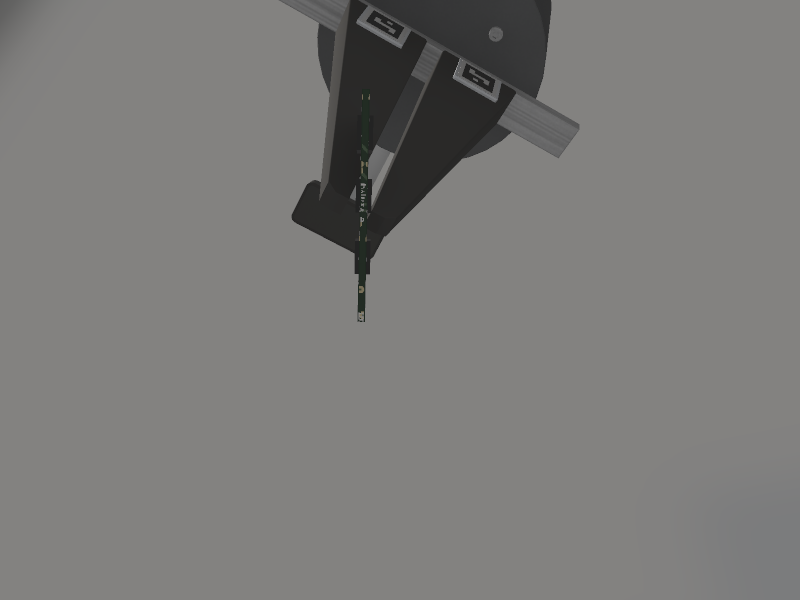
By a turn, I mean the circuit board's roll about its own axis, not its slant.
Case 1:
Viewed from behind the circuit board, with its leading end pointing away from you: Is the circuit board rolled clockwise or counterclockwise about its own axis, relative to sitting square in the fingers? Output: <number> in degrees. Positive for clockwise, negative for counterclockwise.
26
